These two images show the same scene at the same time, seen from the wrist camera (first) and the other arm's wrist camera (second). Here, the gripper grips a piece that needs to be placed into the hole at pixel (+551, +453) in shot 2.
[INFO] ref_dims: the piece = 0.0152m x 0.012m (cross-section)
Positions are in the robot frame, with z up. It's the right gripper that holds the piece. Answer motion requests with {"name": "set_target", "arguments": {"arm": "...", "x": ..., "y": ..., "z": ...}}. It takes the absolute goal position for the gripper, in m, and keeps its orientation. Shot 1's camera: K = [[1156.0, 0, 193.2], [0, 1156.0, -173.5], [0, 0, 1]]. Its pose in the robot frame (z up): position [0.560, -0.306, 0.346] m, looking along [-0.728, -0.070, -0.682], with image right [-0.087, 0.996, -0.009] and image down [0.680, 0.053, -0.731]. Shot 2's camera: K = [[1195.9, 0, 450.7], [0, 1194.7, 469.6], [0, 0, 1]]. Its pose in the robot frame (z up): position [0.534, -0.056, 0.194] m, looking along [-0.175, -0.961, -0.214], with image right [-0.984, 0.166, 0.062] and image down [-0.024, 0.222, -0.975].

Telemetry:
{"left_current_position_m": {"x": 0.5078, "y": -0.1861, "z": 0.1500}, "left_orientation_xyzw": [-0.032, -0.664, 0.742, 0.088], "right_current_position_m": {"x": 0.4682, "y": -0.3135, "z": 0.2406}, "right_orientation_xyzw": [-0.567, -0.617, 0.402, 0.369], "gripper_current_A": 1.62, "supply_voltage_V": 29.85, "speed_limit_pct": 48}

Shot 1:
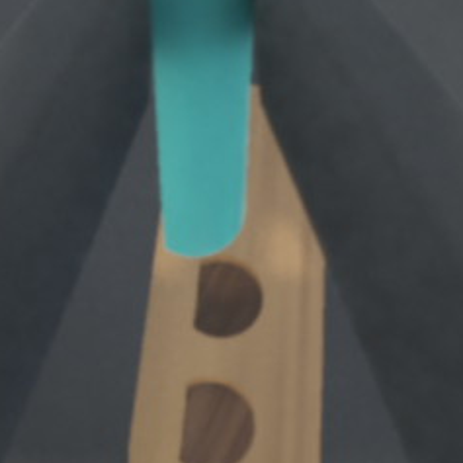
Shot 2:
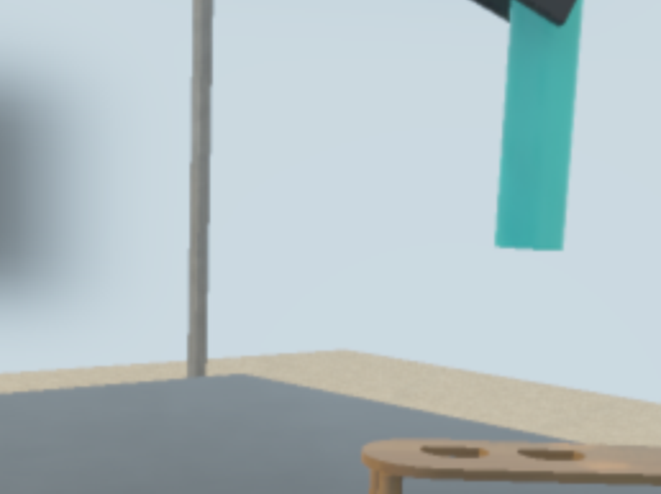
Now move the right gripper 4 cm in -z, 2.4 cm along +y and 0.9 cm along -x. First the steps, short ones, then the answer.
Now at {"x": 0.4682, "y": -0.3135, "z": 0.2406}
Move by {"x": -0.0090, "y": 0.0240, "z": -0.0400}
x: 0.4682 - 0.0090 = 0.4592
y: -0.3135 + 0.0240 = -0.2895
z: 0.2406 - 0.0400 = 0.2006
Final answer: {"name": "set_target", "arguments": {"arm": "right", "x": 0.4592, "y": -0.2895, "z": 0.2006}}
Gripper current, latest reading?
1.62 A
